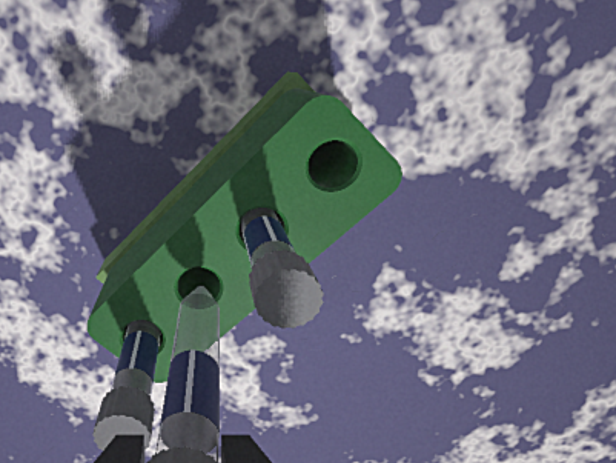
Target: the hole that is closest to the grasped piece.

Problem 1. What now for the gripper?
Tilt the grasped piece's back end 3° right, pivoting on its tip. Move the grasped piece 1 mm left and 2 mm away from the camera. Then slide it straight in.
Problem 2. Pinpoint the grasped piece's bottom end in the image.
[201, 289]
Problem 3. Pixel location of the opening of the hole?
[198, 288]
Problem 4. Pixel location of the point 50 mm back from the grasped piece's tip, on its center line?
[193, 379]
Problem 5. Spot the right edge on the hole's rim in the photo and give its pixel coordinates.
[220, 288]
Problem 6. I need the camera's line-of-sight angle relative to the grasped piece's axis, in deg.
34°
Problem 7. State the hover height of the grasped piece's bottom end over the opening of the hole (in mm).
4 mm
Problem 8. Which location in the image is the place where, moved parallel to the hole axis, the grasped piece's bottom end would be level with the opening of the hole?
[201, 284]
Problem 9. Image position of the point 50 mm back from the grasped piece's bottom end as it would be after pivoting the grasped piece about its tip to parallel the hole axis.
[202, 376]
